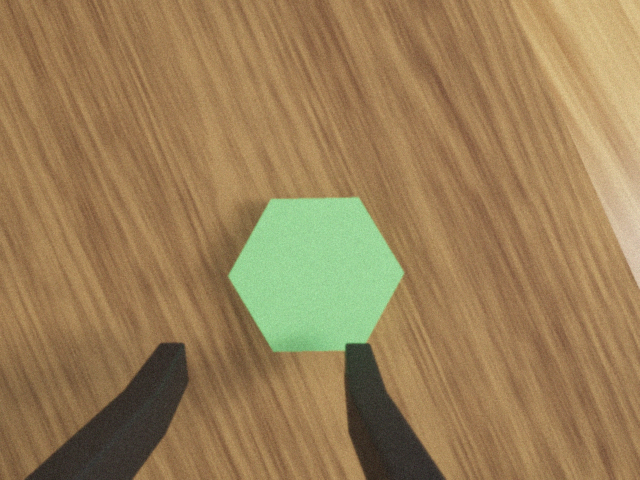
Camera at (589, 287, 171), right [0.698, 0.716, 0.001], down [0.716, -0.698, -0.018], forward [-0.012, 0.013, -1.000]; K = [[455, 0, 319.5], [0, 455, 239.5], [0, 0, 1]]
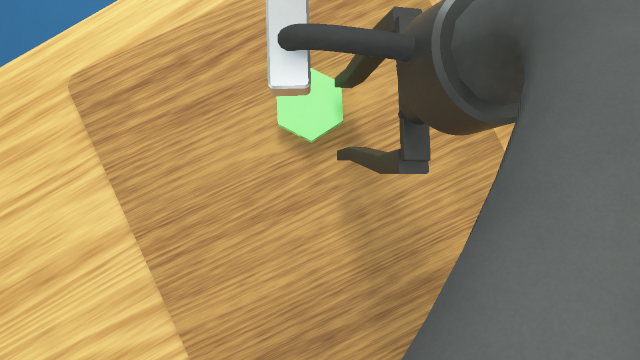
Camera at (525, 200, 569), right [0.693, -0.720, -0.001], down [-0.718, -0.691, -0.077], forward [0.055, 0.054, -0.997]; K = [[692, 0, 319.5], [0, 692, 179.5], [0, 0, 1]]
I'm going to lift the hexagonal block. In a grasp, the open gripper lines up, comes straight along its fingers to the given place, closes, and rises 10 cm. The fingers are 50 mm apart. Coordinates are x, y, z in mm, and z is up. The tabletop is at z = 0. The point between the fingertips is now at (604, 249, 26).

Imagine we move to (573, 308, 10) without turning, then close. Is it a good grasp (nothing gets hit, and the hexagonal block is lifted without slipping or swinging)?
No.
